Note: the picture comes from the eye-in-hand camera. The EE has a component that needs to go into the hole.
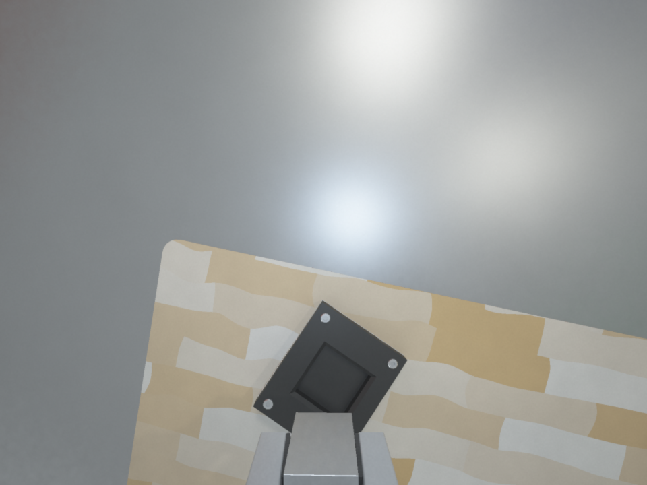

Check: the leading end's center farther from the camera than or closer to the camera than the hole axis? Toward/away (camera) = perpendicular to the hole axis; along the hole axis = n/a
farther
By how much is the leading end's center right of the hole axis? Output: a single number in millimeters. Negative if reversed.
-4.8
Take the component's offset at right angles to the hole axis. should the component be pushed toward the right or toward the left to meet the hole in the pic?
toward the right
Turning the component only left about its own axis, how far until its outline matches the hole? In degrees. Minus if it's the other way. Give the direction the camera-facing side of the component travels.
-34
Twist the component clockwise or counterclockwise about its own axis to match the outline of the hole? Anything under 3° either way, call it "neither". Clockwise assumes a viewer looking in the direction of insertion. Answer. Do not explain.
clockwise
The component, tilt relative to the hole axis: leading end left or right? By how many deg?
right, 1°
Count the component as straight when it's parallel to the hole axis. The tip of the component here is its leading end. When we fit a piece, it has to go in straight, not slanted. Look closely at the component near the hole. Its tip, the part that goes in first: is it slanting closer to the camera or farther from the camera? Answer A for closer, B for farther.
A
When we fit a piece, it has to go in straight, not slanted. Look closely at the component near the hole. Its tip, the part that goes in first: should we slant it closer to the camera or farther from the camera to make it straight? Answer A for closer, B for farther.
B
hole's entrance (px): [333, 385]
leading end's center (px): [323, 439]
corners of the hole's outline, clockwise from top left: [325, 346], [371, 377], [340, 425], [294, 393]
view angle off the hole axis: 21°
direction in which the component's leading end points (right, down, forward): [0.02, -0.04, 1.00]
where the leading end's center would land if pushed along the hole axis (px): [323, 404]
